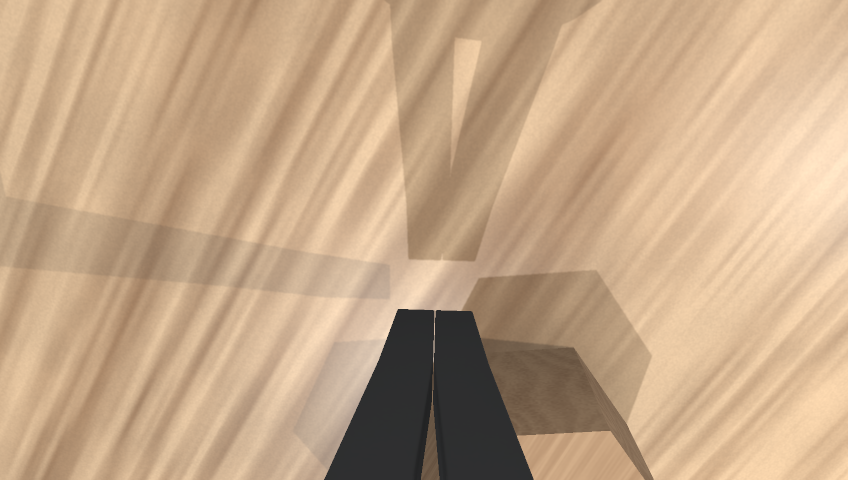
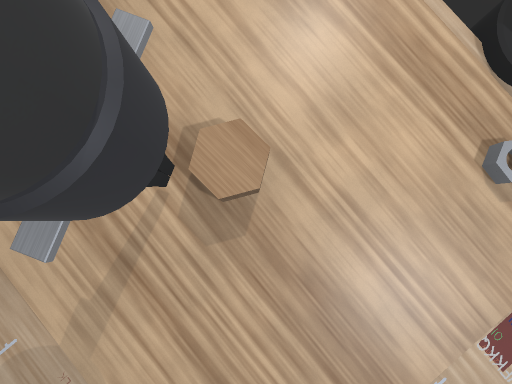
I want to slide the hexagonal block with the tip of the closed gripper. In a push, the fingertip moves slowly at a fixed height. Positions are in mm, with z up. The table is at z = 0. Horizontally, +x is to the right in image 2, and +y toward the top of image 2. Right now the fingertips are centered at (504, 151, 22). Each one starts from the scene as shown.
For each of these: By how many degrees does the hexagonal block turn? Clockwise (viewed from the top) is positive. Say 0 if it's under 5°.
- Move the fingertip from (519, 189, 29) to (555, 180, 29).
24
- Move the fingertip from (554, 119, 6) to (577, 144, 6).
-25
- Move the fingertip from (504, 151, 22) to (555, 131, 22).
-47
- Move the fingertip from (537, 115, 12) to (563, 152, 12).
-31
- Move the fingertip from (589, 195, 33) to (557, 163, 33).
0
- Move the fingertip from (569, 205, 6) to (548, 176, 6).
-25
